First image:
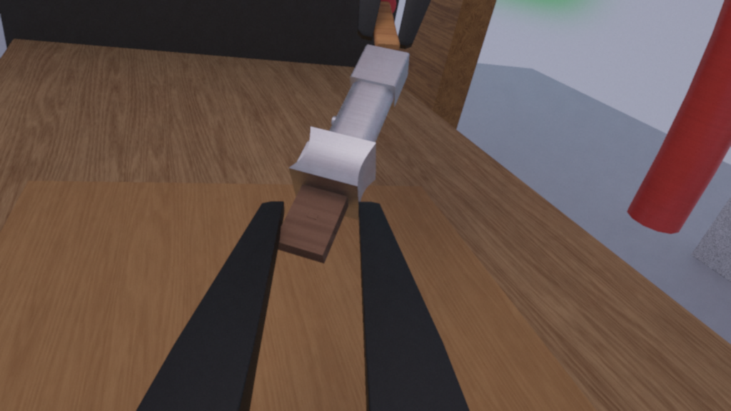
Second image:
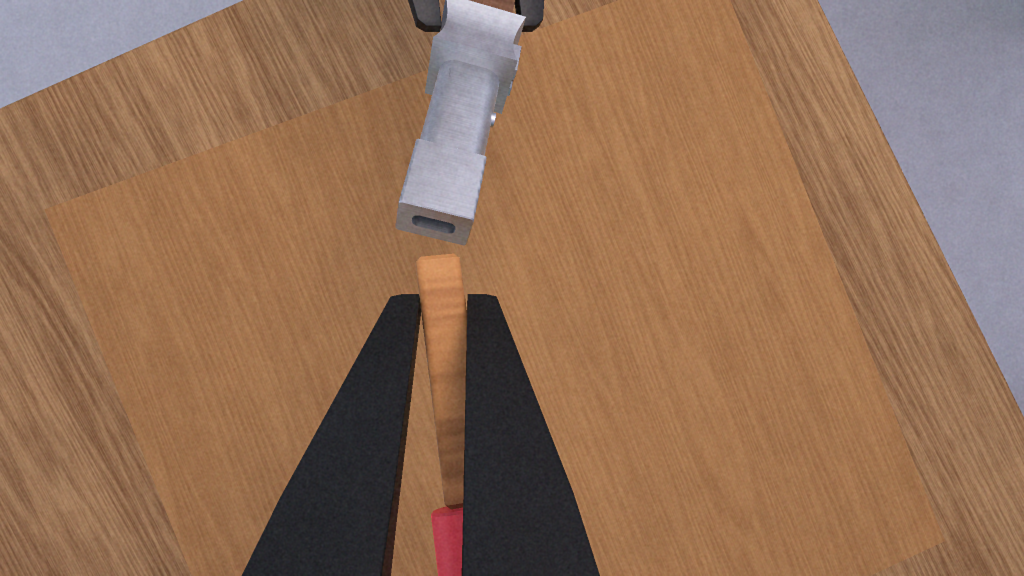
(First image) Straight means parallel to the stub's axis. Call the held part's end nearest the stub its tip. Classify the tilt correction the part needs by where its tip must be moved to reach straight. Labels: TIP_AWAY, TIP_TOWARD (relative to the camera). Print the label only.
TIP_AWAY
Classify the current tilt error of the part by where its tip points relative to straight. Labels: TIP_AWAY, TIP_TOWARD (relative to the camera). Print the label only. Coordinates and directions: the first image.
TIP_TOWARD
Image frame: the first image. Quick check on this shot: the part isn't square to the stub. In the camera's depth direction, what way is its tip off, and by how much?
Toward the camera, 13°
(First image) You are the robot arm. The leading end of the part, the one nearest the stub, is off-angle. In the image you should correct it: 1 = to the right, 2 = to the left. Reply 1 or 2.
2
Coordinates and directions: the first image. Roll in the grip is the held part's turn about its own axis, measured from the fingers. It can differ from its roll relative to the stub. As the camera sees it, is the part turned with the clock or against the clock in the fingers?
against
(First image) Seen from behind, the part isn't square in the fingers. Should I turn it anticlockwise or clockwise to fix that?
clockwise
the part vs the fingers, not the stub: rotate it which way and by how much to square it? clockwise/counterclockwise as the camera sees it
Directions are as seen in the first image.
clockwise, 3°
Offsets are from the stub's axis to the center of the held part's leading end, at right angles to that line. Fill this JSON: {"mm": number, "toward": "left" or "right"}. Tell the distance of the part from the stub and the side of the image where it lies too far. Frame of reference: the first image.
{"mm": 1.1, "toward": "left"}
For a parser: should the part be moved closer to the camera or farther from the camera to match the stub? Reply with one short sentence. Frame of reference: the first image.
It should be moved closer to the camera.
